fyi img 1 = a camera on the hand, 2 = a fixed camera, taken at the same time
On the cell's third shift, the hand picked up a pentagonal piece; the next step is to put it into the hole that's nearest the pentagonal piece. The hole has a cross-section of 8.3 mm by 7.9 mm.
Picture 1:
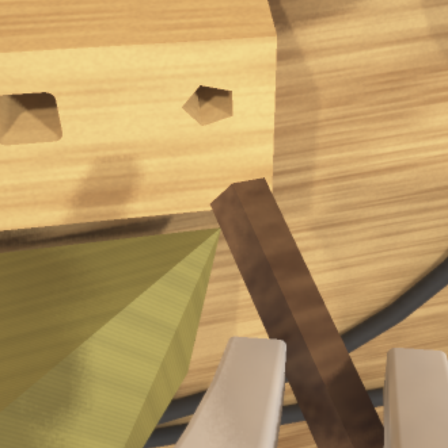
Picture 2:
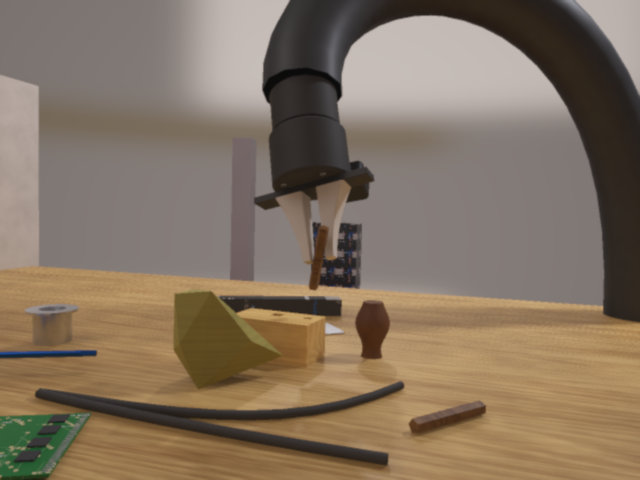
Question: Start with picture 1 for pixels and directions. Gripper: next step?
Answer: Swing the pentagonal piece's rear end 14° left and 20° closer to the camera, pivoting on its tip. Shift the pentagonal piece 2.1 mm left and 4.3 mm farther from the camera. Then push it straight in.
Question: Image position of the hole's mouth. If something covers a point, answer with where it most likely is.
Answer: (209, 105)
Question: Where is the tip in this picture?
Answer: (239, 193)
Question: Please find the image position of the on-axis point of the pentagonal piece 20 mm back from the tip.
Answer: (301, 329)
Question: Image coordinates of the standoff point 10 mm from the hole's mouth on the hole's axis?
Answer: (216, 149)
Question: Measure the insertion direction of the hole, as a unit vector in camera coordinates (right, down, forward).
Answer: [-0.19, -0.69, 0.70]
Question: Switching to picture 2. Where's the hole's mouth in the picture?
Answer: (308, 318)
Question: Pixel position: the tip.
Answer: (313, 288)
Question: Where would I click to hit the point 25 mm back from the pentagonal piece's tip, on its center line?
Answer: (317, 260)
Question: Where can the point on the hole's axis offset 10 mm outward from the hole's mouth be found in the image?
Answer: (308, 305)
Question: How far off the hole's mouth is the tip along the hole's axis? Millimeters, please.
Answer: 23.7 mm
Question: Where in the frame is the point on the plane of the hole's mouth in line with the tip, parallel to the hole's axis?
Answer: (312, 317)
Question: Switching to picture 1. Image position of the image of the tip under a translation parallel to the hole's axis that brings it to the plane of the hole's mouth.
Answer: (219, 82)
